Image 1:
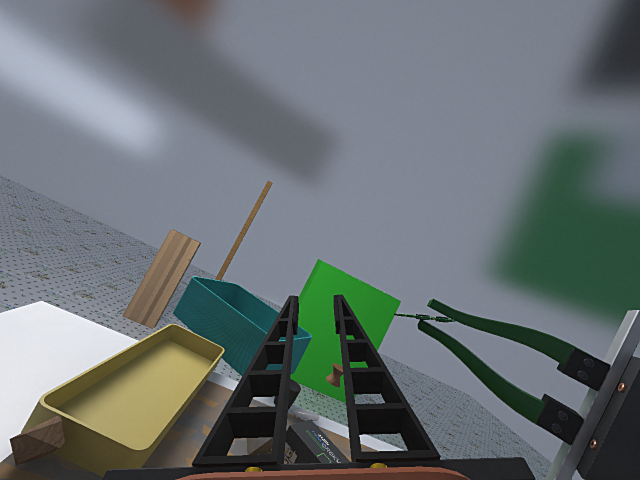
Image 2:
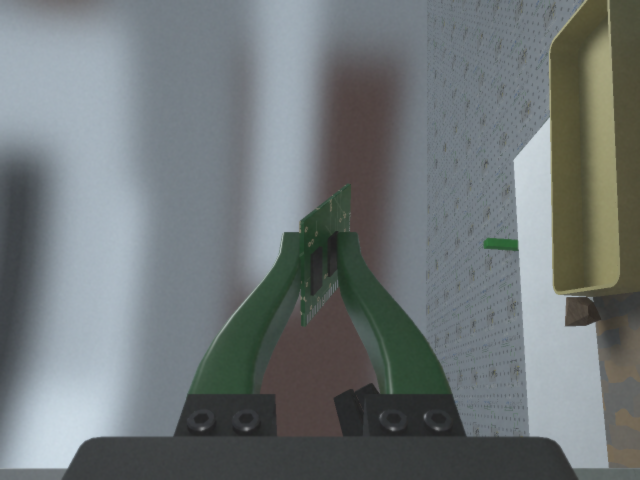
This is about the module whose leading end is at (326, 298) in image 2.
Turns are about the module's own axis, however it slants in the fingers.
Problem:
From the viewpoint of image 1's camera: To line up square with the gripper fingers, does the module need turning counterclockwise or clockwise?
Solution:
clockwise
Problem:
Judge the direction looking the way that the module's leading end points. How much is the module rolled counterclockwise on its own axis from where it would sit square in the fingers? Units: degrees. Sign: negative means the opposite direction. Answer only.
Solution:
-24
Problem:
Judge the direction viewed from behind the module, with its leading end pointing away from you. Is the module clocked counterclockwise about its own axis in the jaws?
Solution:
no
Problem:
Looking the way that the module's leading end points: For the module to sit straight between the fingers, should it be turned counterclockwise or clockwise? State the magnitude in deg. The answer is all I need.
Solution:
counterclockwise, 24°
